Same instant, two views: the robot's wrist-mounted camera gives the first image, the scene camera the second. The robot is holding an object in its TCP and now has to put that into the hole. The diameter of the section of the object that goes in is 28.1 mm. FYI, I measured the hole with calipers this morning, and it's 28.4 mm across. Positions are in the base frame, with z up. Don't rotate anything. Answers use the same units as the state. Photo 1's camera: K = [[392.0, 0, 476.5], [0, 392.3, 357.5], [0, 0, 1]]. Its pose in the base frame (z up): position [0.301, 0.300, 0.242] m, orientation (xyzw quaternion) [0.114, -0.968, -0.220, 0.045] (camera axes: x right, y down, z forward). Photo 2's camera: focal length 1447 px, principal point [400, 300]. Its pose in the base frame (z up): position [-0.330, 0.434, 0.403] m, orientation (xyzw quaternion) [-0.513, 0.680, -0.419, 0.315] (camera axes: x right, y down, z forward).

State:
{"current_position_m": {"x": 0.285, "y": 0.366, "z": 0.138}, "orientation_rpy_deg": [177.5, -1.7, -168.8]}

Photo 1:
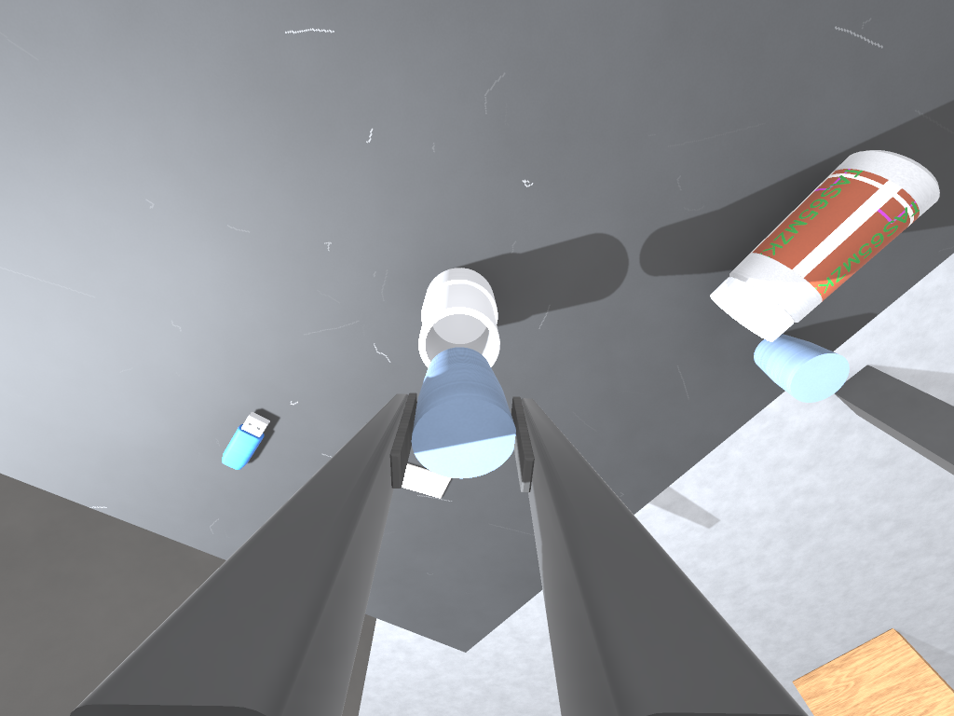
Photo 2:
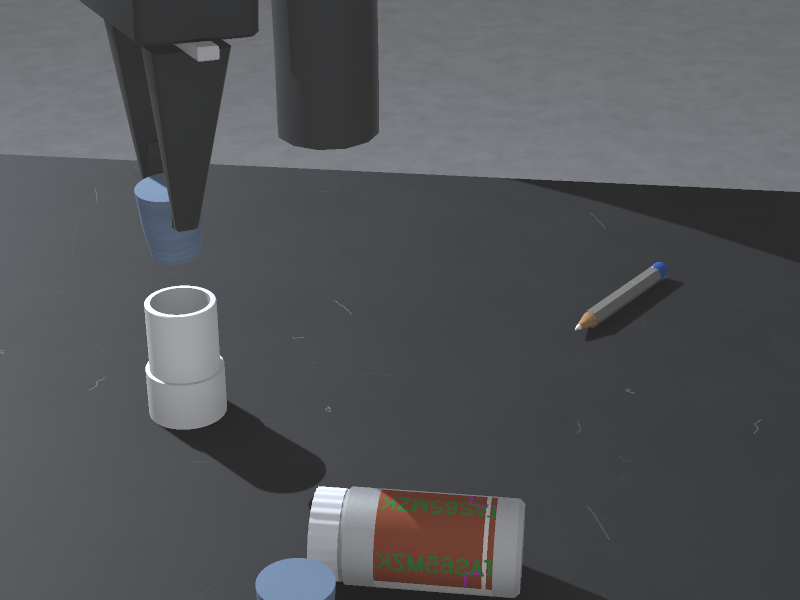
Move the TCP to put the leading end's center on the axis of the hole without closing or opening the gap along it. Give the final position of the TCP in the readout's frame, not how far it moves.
{"x": 0.285, "y": 0.366, "z": 0.138}

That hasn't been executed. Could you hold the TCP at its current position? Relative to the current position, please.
{"x": 0.000, "y": 0.000, "z": 0.000}
